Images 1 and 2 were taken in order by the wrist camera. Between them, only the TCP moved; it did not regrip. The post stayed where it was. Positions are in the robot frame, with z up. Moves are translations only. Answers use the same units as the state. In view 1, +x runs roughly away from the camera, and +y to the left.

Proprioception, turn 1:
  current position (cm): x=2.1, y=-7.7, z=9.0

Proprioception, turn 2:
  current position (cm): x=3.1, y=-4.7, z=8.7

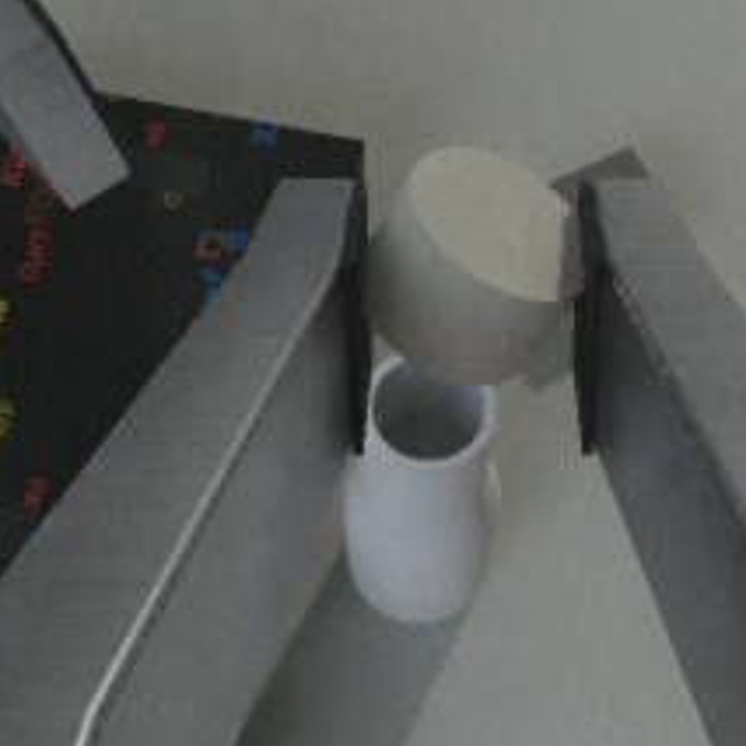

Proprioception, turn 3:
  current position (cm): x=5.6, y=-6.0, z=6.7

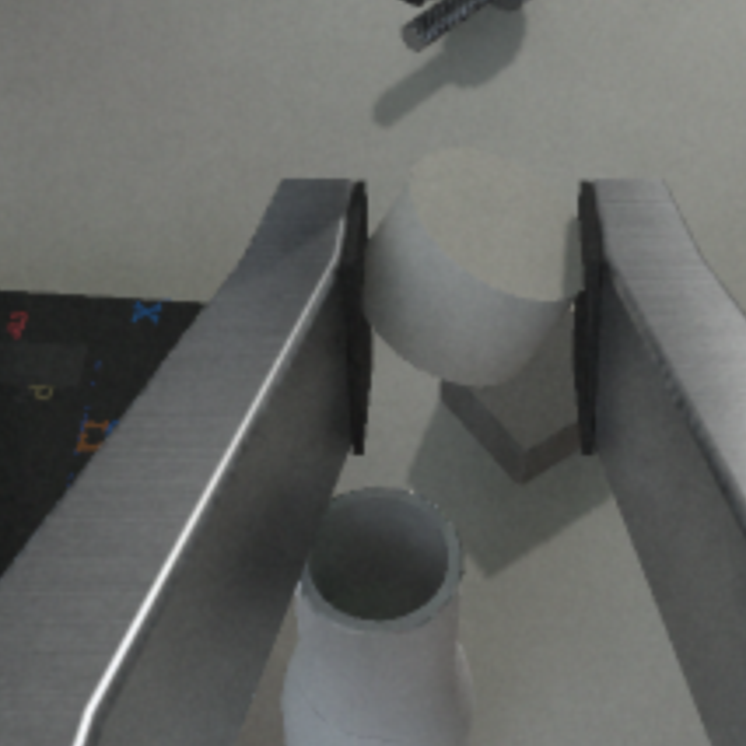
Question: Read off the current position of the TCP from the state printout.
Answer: x=5.6, y=-6.0, z=6.7

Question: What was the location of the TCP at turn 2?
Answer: x=3.1, y=-4.7, z=8.7
